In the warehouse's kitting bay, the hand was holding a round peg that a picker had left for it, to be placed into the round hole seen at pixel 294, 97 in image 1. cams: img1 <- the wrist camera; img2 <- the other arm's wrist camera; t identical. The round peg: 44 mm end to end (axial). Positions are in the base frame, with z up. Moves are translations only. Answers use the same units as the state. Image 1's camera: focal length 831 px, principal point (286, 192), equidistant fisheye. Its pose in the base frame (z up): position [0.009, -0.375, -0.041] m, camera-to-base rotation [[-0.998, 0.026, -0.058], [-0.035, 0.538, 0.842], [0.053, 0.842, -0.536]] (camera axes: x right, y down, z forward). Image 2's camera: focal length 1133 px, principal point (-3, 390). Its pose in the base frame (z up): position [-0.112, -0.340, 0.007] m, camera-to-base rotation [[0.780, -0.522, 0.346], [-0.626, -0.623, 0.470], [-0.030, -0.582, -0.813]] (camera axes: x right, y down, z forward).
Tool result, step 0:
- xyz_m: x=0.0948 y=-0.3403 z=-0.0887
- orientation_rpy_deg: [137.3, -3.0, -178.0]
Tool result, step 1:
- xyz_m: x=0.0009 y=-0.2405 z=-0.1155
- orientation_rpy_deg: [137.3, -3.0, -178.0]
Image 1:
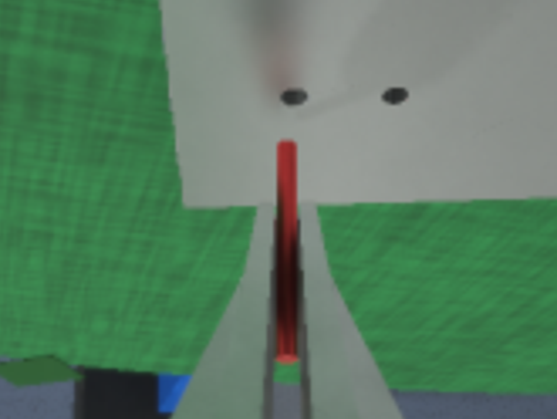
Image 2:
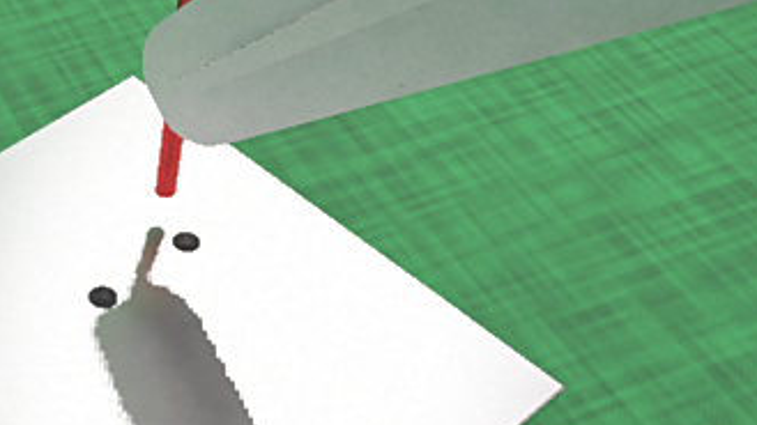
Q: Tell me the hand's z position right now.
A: -0.1155
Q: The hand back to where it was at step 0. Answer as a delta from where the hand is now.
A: x=0.0939 y=-0.0998 z=0.0268
